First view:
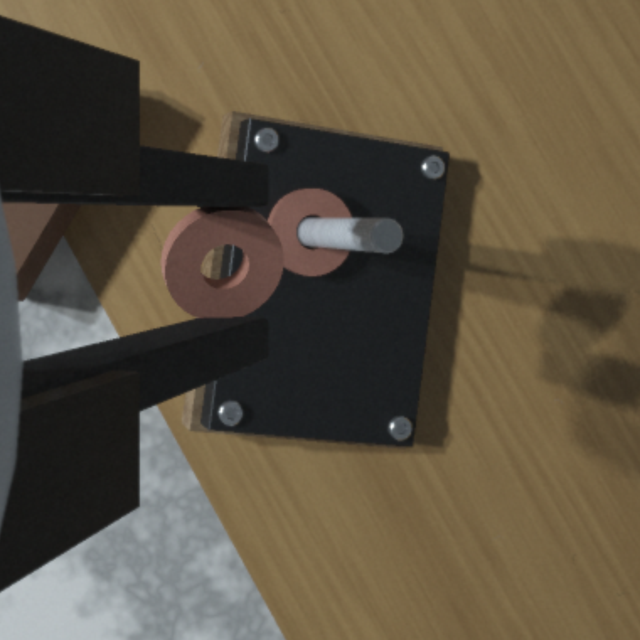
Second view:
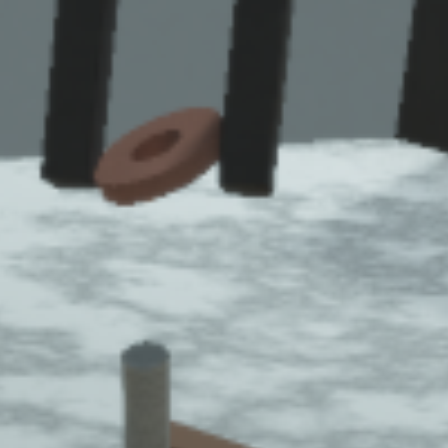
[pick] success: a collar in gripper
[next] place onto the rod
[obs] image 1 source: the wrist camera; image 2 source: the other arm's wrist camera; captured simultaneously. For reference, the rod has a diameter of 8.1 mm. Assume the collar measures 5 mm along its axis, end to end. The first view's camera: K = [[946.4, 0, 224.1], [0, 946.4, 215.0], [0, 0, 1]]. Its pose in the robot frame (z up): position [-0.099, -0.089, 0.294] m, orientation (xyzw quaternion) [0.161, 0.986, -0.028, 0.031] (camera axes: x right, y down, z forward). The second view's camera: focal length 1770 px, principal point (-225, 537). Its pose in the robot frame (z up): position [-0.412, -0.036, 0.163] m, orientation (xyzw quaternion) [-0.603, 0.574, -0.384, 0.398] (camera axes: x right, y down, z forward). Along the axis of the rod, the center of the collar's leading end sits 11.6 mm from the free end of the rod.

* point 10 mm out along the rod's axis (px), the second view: (144, 302)
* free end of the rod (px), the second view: (145, 352)
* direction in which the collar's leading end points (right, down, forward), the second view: [0.48, 0.75, 0.45]
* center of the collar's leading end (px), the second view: (165, 167)
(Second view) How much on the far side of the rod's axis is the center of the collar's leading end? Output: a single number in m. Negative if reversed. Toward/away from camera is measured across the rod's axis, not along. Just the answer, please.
0.043
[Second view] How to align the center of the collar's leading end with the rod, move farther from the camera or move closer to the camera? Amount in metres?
0.043 m closer
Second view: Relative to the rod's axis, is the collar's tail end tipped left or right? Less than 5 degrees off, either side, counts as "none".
left
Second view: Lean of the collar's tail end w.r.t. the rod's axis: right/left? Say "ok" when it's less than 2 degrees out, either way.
left
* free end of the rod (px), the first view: (387, 235)
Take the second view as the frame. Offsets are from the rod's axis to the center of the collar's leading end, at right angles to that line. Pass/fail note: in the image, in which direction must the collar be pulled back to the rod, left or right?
Left
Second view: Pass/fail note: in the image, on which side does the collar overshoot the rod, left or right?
Right
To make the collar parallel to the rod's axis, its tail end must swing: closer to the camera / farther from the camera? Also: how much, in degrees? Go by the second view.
4 degrees closer
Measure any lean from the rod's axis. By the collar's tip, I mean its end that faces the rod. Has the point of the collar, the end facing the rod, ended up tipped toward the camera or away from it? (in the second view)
Toward the camera
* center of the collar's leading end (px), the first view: (219, 257)
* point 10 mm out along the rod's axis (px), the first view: (407, 236)
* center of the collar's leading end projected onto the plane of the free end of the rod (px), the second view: (166, 223)
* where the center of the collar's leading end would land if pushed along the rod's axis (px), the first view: (206, 255)
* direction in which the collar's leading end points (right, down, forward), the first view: [-0.24, -0.37, 0.90]
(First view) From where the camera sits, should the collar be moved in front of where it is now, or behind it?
behind
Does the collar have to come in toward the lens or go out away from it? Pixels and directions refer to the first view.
out
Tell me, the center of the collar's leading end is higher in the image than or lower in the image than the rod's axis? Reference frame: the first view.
lower
